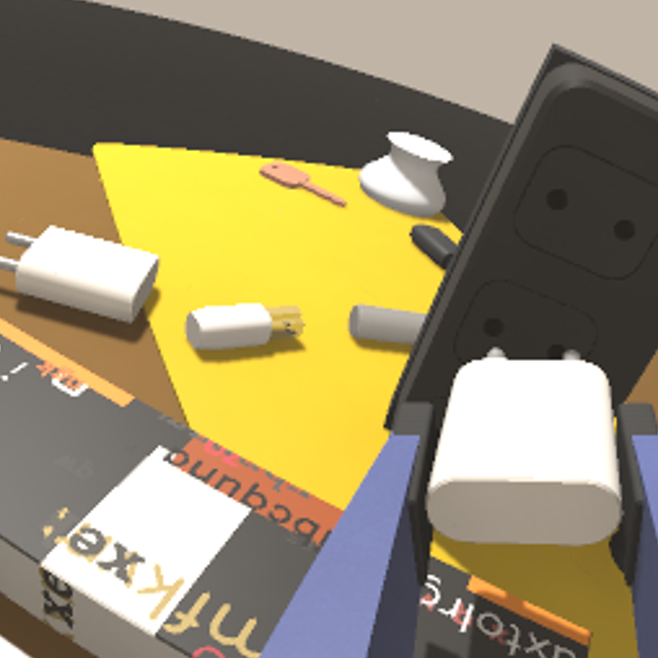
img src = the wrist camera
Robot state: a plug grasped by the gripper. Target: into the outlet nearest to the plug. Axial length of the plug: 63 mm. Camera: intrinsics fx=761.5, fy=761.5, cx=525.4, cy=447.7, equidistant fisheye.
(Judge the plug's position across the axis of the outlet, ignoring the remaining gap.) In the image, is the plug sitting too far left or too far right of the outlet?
Right
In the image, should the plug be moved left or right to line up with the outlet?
Left
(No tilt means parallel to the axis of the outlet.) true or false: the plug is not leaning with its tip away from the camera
false
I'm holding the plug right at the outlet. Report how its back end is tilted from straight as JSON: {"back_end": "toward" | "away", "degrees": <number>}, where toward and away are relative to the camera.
{"back_end": "toward", "degrees": 2}
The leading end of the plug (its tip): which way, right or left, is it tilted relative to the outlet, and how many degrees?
Right, 2°
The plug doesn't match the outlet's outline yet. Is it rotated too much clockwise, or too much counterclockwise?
It's rotated too much counterclockwise.
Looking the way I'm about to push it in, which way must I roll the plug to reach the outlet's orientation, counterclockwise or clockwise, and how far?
Clockwise, 25°.
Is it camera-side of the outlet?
Yes.
